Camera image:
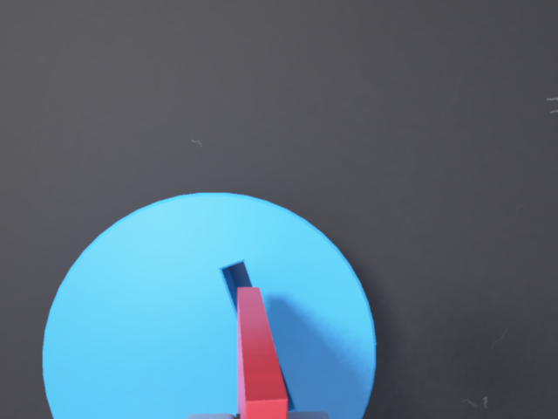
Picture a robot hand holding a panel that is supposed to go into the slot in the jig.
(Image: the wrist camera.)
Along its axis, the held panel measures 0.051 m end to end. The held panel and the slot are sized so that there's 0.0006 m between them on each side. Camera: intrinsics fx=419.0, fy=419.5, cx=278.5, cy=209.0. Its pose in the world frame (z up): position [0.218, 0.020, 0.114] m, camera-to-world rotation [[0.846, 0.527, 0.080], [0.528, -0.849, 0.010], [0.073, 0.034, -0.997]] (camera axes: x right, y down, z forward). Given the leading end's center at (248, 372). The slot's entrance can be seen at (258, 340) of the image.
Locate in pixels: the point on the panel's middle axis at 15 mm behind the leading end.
(251, 405)

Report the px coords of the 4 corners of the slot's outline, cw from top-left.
(221, 269), (243, 261), (295, 409), (273, 418)

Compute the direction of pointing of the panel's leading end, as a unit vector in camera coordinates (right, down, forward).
[-0.12, -0.10, 0.99]

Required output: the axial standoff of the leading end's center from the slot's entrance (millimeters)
13 mm

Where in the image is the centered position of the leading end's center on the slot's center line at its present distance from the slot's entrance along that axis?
(260, 357)

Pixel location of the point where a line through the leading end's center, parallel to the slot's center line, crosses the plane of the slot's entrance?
(248, 353)

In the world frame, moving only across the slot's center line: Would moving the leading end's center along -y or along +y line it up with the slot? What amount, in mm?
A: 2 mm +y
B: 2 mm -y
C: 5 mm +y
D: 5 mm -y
C

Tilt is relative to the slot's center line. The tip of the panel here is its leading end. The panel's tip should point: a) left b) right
b

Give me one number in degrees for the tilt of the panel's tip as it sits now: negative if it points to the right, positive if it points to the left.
+2°

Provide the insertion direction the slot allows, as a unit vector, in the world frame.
[0.00, 0.00, -1.00]

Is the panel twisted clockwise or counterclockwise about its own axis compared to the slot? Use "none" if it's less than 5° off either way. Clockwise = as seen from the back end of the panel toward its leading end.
clockwise

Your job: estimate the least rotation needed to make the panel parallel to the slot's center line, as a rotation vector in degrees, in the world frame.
[-2, -4, 0]

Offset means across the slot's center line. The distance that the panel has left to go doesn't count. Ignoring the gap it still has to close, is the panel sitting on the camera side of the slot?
No

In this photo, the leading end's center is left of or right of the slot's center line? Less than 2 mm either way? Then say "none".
left

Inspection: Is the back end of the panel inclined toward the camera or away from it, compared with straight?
The back end is inclined 4° away from the camera.
